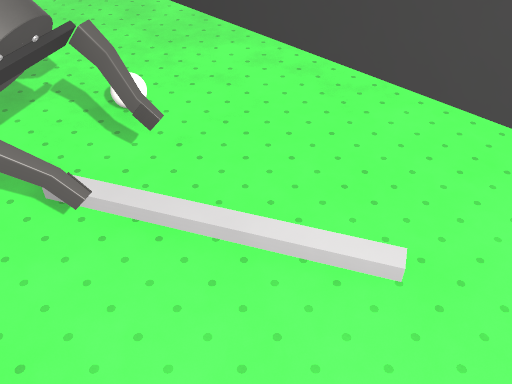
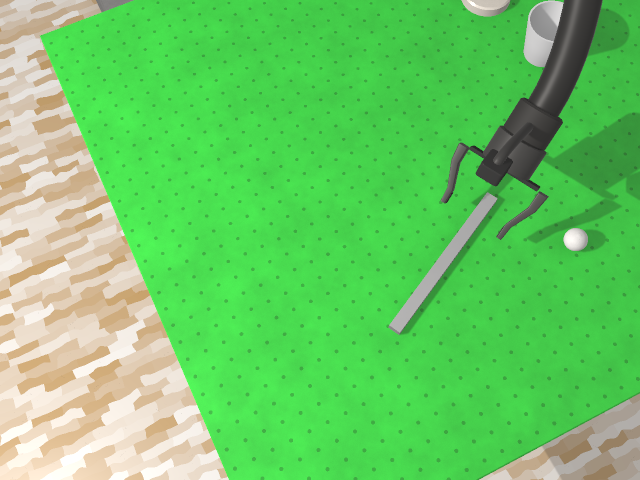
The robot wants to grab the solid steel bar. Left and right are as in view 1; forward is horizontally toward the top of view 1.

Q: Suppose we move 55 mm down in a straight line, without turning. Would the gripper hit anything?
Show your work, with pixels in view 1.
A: Path of the gripper's tip: (124, 157) to (136, 216)
Height above the table: 49 mm to -6 mm
After 45 mm, a finger hits the table at (158, 174).
Answer: Yes
